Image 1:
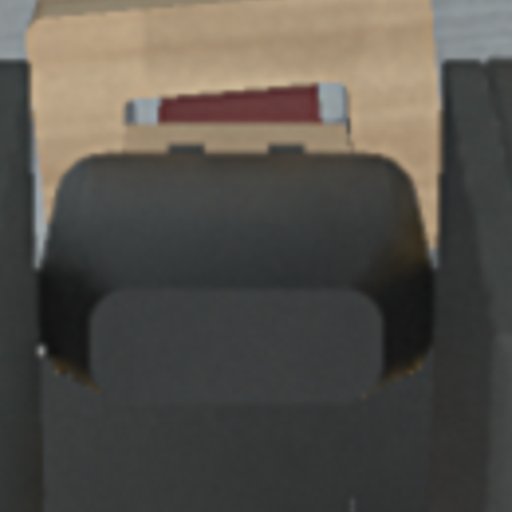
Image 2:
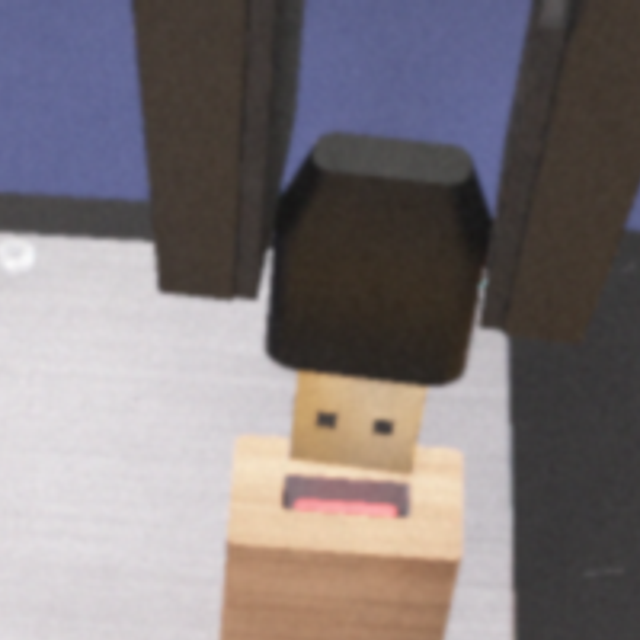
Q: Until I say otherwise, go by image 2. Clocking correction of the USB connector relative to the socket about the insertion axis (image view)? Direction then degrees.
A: CCW 5 deg
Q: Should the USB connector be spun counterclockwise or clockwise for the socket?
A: Counterclockwise
